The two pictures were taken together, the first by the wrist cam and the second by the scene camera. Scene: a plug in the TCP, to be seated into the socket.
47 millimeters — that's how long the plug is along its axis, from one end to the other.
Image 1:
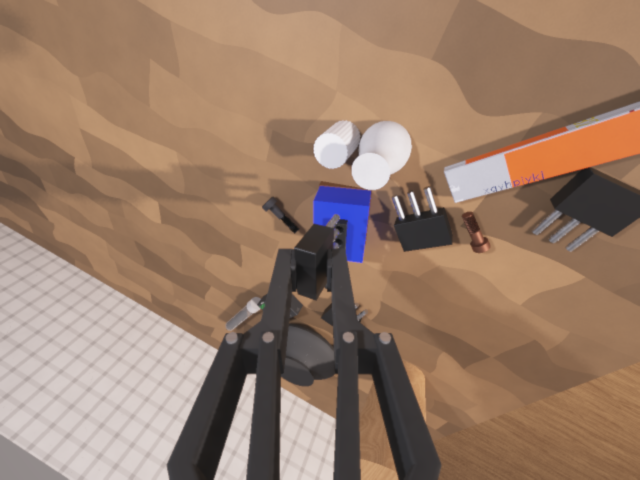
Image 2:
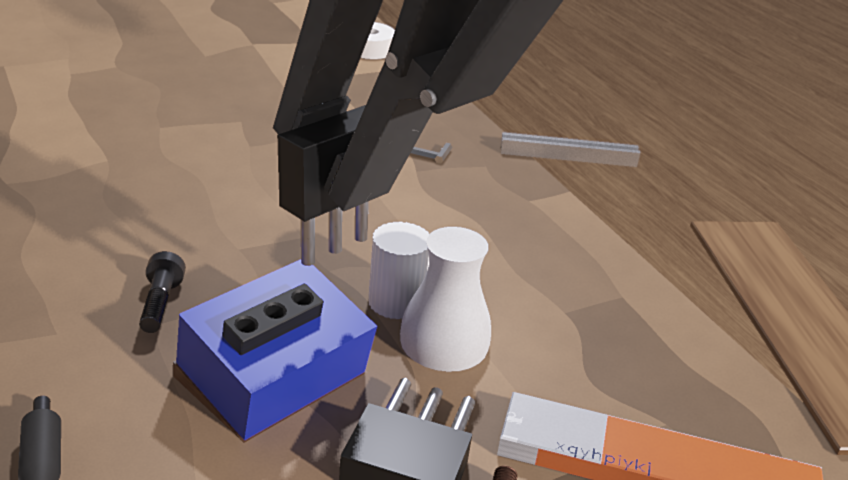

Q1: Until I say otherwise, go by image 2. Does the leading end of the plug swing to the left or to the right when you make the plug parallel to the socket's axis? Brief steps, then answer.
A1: Leading end at (335, 250)
30 mm back along its center line: (335, 173)
If it were straight, that would be at (349, 182)
The difference has a component of 14.6 px to the left
At about 3.06 px/mm, that's 14.6 / 3.06 = 4.8 mm
Its rear end leans asin(4.8 / 30) = 9° that way, so its leading end points to the right
Answer: left
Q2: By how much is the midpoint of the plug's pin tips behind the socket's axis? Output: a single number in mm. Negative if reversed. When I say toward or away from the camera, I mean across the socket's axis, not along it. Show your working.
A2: Image 2: leading end at (335, 250), socket at (275, 310)
Image 1: leading end at (336, 231), socket at (338, 242)
Let g be the gap along the axis, d the offset away from image 2's camera, and s the offset to the right in image 2
s ≈ 16.5 mm
In image 2 it looks 23.6 mm out along the axis: 0.7 g + 0.72 d - 0.03 s = 23.6
In image 1 it looks -7.0 mm out along the axis: 0.62 g - 0.47 d - 0.63 s = -7.0
Solving: g = 17.8 mm, d = 16.2 mm
Answer: 16.2
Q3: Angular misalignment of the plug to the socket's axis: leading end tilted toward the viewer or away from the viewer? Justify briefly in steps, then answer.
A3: Leading end at (335, 250)
30 mm back along its center line: (335, 173)
If it were straight, that would be at (349, 182)
The difference has a component of 8.4 px away from the viewer
At about 1.85 px/mm, that's 8.4 / 1.85 = 4.5 mm
Its rear end leans asin(4.5 / 30) = 9° that way, so its leading end points toward the viewer
Answer: toward
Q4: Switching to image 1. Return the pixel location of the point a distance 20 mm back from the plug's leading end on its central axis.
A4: (324, 248)
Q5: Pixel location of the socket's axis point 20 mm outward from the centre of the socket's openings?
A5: (334, 259)
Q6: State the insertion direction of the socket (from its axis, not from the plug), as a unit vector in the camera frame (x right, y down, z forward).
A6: [0.20, -0.59, 0.78]
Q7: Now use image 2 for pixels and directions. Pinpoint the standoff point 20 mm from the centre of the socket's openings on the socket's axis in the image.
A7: (281, 268)
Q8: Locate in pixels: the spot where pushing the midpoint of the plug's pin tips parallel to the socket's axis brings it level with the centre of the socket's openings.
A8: (327, 286)
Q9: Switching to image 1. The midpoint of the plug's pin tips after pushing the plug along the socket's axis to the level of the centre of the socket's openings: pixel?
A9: (339, 217)
